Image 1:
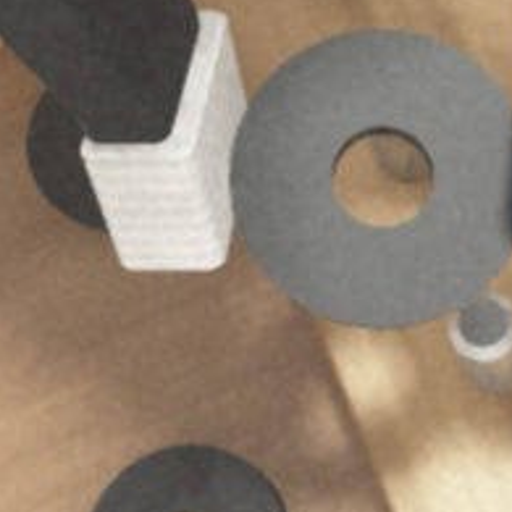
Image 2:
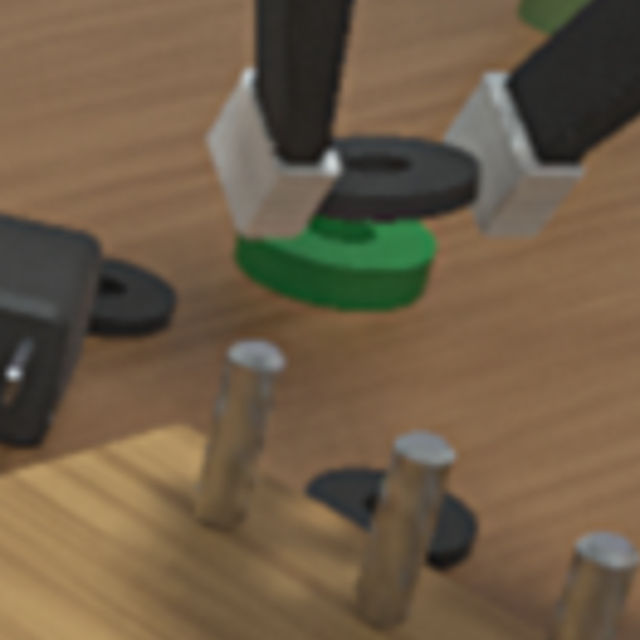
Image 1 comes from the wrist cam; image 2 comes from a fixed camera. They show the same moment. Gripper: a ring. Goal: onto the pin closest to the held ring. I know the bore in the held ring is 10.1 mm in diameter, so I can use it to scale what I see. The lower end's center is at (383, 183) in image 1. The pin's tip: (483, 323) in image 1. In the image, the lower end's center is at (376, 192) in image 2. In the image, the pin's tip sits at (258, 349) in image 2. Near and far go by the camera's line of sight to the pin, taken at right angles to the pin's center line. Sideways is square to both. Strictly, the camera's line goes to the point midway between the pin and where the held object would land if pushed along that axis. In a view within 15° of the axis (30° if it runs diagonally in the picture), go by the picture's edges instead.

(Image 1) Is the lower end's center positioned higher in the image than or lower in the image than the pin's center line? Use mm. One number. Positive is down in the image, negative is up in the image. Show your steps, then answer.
Lower end at (383, 183), pin at (483, 323)
Gap along the axis ≈ 32.1 mm
Pushed straight on, it lands at (417, 255)
Its miss has a component of 67.4 px up in the image
Scale that way ≈ 7.9 px/mm
Offset = 67.4 / 7.9 = 8.5 mm
=> -8.5

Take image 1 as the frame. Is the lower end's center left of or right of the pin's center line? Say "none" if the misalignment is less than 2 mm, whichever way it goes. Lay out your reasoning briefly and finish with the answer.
Lower end at (383, 183), pin at (483, 323)
Gap along the axis ≈ 32.1 mm
Pushed straight on, it lands at (417, 255)
Its miss has a component of 67.5 px left
Scale that way ≈ 8.07 px/mm
Offset = 67.5 / 8.07 = 8.4 mm
=> Left

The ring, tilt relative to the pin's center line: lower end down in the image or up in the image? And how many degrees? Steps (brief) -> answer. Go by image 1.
Lower end at (383, 183)
10 mm back along its center line: (383, 167)
If it were straight, that would be at (369, 154)
The difference has a component of 13.1 px down in the image
At about 9.92 px/mm, that's 13.1 / 9.92 = 1.3 mm
Its tail end leans asin(1.3 / 10) = 7° that way, so its lower end points up in the image
=> 7 degrees up
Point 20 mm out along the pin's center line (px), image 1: (471, 288)
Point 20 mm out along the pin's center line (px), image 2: (286, 238)
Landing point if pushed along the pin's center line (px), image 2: (329, 373)
